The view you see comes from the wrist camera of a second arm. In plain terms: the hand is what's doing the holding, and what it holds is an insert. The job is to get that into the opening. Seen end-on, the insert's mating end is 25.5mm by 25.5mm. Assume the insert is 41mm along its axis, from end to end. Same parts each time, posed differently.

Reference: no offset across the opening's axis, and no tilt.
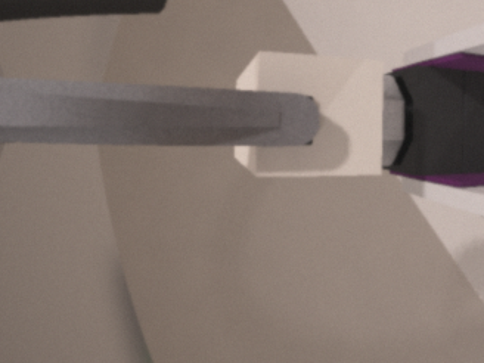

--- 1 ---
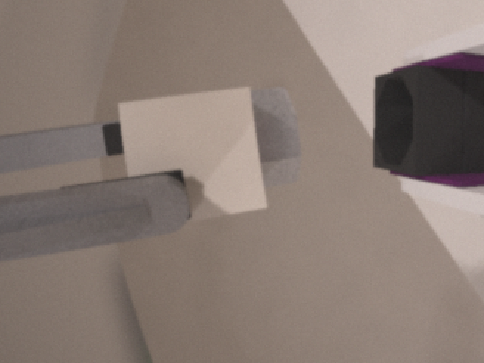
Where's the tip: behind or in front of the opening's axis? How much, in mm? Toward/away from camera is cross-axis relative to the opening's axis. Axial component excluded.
behind, 2.8 mm
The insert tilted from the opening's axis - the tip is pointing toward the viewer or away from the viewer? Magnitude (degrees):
away, 3 degrees
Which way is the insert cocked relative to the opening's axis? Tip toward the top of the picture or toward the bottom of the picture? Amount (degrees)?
up, 9 degrees
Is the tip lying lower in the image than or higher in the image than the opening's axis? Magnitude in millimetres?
lower, 4.3 mm
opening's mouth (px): (392, 121)
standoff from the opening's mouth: 30.7 mm

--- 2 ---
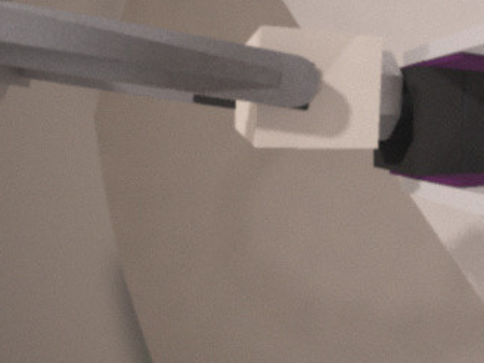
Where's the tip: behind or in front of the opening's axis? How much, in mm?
behind, 2.4 mm
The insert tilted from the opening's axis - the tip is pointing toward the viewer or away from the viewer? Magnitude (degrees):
0 degrees
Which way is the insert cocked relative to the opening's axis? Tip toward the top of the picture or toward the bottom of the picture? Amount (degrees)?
0 degrees
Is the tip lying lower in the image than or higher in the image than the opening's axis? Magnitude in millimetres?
higher, 7.5 mm
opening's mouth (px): (392, 121)
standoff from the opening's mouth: 2.1 mm

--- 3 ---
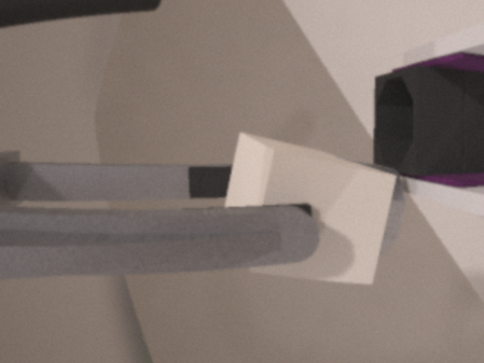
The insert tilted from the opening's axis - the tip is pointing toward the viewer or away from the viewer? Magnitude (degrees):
away, 3 degrees
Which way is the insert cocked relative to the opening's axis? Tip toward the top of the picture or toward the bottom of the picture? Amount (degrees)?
down, 12 degrees
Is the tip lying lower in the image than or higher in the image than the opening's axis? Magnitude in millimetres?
lower, 26.4 mm
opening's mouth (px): (392, 121)
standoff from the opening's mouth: 3.5 mm

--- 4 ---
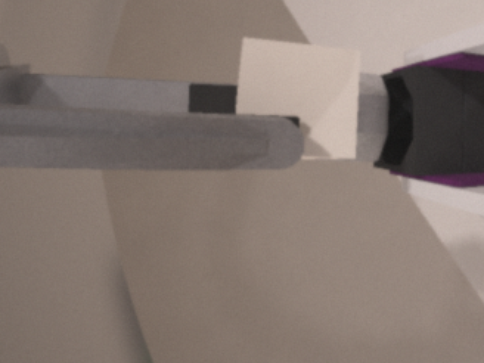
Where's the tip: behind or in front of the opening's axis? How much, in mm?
behind, 5.0 mm
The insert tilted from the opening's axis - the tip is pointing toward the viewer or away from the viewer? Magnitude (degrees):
toward, 4 degrees
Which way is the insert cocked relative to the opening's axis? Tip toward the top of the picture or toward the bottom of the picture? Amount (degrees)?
down, 3 degrees
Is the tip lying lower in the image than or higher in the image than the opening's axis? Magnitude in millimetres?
higher, 0.3 mm
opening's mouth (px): (392, 121)
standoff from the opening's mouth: 3.9 mm

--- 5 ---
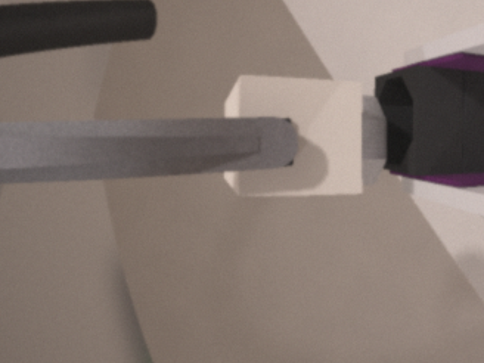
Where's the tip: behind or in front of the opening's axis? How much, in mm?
behind, 3.8 mm
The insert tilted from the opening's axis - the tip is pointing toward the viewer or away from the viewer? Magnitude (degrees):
0 degrees
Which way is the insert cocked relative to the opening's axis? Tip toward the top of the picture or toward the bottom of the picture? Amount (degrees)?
0 degrees
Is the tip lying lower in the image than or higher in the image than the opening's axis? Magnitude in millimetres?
lower, 5.9 mm
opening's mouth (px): (392, 121)
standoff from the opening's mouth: 5.6 mm

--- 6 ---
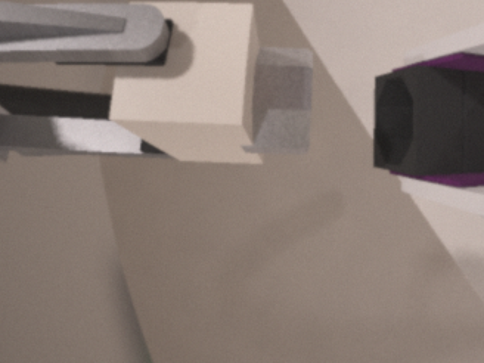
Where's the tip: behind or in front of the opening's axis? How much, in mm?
in front, 6.4 mm
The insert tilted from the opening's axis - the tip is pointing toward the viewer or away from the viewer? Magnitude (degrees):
toward, 12 degrees
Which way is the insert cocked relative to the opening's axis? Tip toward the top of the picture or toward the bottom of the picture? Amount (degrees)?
0 degrees
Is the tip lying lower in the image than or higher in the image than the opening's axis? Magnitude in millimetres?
higher, 4.2 mm
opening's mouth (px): (392, 121)
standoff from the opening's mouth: 26.7 mm

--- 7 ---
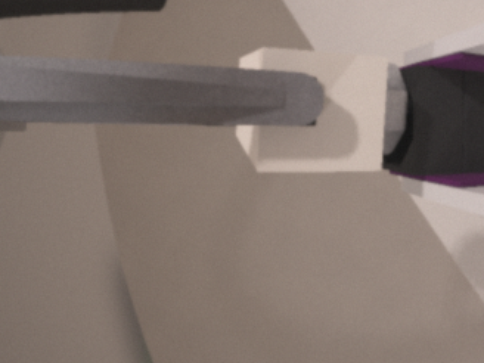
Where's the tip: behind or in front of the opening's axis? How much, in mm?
0.0 mm
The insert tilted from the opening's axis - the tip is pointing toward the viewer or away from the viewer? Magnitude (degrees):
0 degrees
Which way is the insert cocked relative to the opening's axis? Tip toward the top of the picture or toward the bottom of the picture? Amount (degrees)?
0 degrees
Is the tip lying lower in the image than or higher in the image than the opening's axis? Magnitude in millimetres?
higher, 3.9 mm
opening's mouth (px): (392, 121)
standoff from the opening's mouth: 1.8 mm
